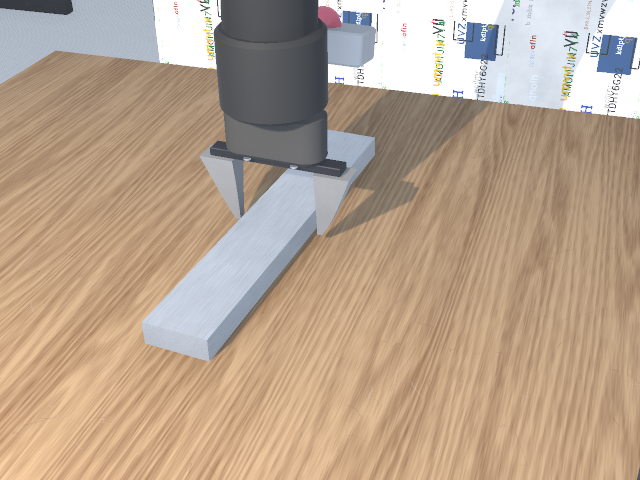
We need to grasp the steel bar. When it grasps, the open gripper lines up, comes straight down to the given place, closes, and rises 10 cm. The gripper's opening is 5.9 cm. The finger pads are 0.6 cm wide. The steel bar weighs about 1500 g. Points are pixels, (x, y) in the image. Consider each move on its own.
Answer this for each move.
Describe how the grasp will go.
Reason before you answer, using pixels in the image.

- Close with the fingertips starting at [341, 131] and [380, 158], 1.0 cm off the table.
Way in: clear.
The fingers overlap it by 0.6 cm from their tips.
They meet a corner or a slope.
That's too steep for friction to hold.
Answer: It slips out as the fingers close.

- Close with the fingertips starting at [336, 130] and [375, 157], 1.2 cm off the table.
Way in: clear.
The fingers overlap it by 0.4 cm from their tips.
They meet a corner or a slope.
That's too steep for friction to hold.
Answer: It slips out as the fingers close.
